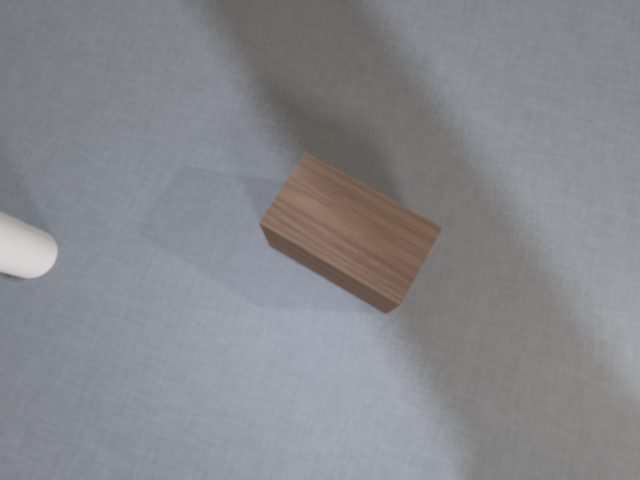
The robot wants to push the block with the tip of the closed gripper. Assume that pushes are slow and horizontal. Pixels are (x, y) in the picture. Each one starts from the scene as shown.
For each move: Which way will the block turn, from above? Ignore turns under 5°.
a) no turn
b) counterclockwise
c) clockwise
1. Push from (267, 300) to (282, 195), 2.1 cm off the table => c
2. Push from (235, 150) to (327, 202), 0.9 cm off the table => c
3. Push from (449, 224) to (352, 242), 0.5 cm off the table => c
